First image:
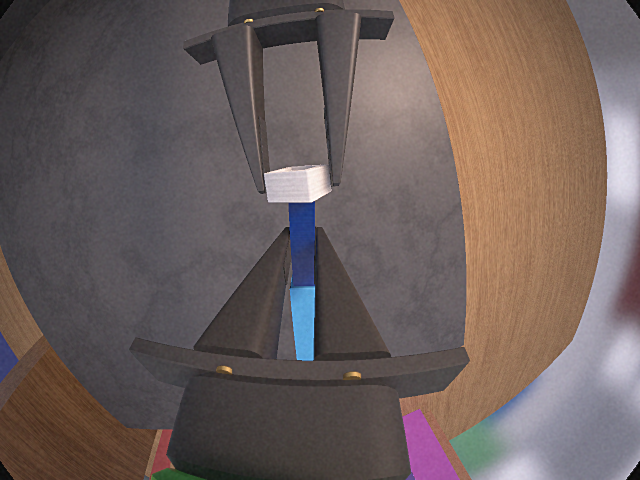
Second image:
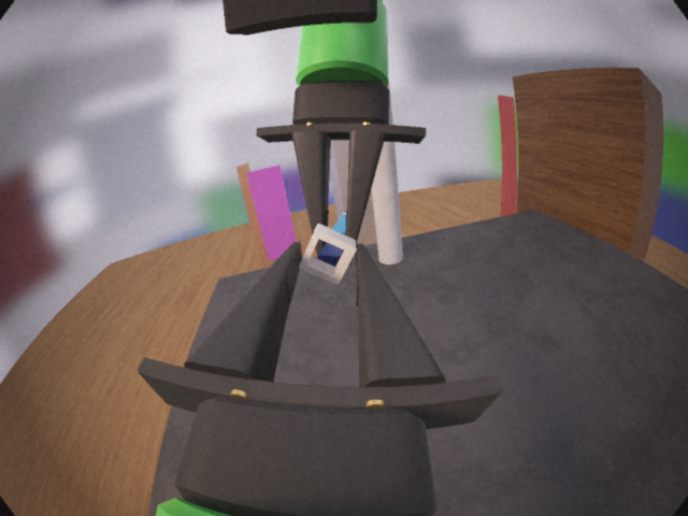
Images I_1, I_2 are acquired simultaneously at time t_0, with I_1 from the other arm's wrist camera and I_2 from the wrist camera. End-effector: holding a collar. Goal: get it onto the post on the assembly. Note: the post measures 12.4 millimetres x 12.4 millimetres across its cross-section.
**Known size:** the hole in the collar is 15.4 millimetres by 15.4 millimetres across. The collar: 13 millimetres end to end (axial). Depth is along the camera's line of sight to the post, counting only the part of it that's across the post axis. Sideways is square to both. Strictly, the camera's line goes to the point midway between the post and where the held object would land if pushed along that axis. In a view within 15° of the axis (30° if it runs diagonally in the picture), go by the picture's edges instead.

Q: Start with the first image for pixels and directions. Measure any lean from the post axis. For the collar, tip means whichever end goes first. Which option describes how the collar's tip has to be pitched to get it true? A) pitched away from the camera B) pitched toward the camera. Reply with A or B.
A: A
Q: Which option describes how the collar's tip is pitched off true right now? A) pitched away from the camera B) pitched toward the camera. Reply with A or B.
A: B
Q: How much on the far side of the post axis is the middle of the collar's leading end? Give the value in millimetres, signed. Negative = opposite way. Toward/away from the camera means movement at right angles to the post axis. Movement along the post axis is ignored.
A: -10.1
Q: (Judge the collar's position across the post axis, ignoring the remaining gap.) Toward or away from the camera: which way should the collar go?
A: Away from the camera
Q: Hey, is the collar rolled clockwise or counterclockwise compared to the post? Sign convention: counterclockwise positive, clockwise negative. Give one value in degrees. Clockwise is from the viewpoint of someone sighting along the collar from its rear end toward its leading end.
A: -24
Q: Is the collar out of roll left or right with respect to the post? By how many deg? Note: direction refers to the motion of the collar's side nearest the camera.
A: 24 degrees left
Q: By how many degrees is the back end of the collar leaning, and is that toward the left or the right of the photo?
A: 5°, toward the left.
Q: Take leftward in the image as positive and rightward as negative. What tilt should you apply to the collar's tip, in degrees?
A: 5°
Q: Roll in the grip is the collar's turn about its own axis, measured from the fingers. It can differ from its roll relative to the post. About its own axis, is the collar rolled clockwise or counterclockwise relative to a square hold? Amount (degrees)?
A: 24 degrees clockwise
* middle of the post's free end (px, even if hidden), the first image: (302, 193)
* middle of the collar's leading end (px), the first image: (300, 196)
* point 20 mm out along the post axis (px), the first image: (301, 153)
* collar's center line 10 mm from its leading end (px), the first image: (298, 174)
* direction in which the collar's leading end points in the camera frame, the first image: [0.09, 0.92, 0.38]
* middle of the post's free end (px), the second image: (329, 266)
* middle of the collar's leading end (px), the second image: (328, 249)
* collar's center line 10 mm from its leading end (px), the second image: (327, 256)
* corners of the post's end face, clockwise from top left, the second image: (318, 255), (340, 256), (340, 277), (318, 276)
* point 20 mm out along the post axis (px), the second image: (322, 280)
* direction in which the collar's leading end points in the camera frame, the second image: [0.01, -0.37, 0.93]
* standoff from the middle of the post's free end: 1.5 mm
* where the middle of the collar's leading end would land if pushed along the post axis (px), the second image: (329, 248)
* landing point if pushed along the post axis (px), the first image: (300, 199)
